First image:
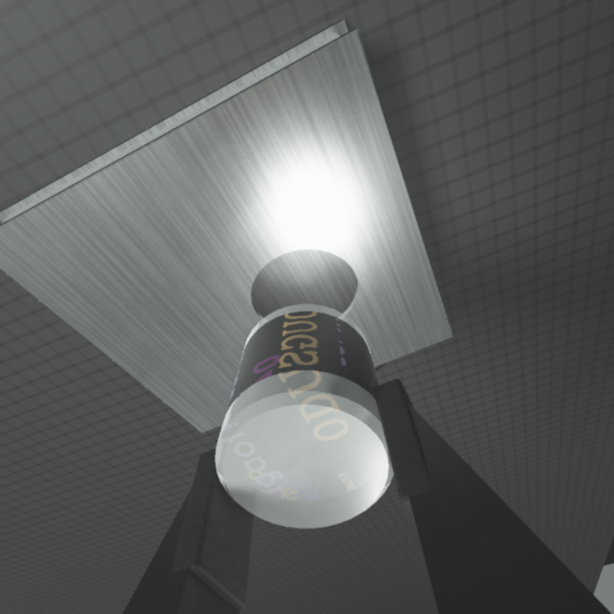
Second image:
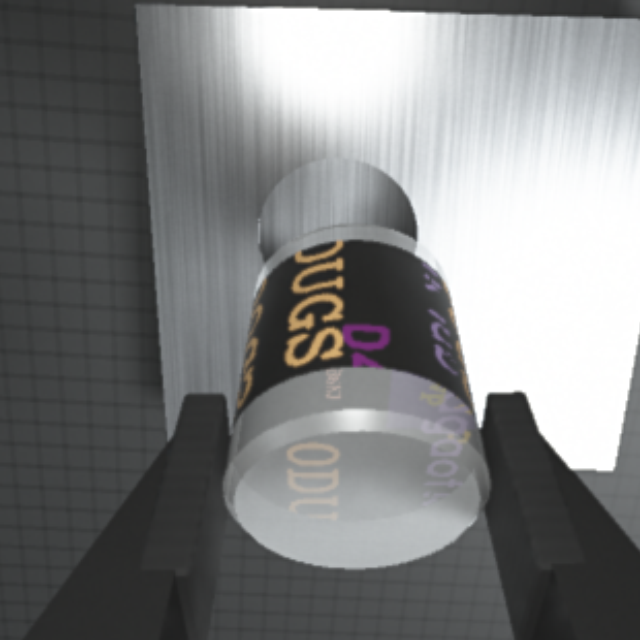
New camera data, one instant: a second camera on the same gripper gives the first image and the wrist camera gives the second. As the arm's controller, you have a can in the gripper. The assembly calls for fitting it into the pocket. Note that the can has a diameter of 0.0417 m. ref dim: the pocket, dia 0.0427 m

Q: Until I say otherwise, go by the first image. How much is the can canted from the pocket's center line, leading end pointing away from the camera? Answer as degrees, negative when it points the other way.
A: 17
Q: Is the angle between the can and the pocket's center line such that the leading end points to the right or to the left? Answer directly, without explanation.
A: Right
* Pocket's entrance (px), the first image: x=305, y=294
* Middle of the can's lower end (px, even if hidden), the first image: x=306, y=358
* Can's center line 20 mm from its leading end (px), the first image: x=306, y=395
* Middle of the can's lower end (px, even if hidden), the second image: x=352, y=296
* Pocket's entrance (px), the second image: x=338, y=236
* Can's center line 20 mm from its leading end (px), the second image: x=354, y=367
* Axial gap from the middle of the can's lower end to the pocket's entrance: 34.2 mm
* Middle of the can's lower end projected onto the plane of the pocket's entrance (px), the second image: x=348, y=244
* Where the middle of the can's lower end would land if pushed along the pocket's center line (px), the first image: x=296, y=294
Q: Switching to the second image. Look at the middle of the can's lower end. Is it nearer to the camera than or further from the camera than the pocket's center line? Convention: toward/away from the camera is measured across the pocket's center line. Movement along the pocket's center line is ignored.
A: Further
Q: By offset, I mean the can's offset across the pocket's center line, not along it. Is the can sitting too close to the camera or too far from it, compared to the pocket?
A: Too far
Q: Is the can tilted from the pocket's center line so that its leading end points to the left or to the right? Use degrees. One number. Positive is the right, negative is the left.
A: 2
